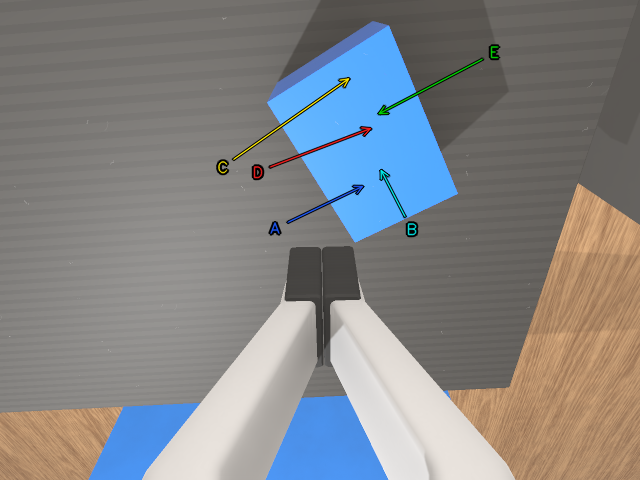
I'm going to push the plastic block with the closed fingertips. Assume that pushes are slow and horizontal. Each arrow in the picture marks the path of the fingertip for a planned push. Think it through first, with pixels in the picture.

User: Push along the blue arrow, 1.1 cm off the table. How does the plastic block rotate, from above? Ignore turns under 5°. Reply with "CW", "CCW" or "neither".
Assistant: Center of mass: (363, 135)
Path: (287, 222) to (362, 186)
Looking along the push, its line passes 3.5 cm right of the center of mass.
Pushing on the right turns it counterclockwise.
Answer: CCW
